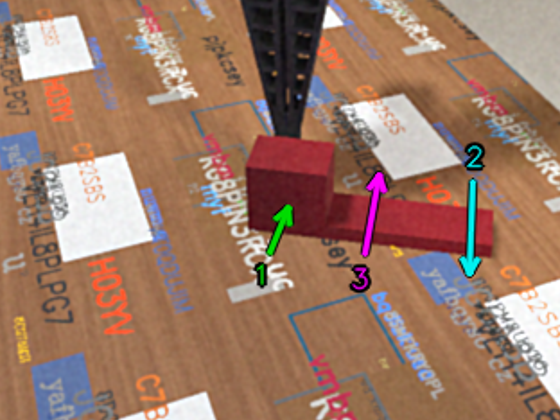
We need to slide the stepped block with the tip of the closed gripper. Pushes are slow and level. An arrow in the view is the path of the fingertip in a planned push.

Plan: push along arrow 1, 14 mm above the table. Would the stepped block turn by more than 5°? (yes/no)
yes
